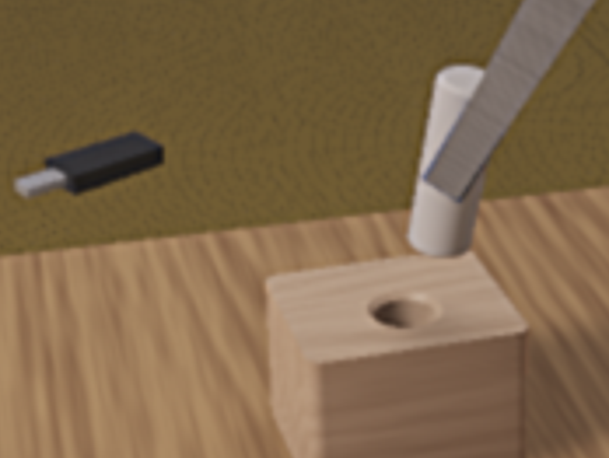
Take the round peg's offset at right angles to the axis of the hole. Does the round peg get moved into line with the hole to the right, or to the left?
left

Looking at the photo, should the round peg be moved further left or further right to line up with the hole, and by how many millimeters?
Further left, 12 mm

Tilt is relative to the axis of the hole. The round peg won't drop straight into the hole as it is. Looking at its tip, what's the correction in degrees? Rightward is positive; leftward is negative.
+10°

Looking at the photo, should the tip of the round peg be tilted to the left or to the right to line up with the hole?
To the right.

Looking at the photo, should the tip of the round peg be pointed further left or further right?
It should be pointed further right.
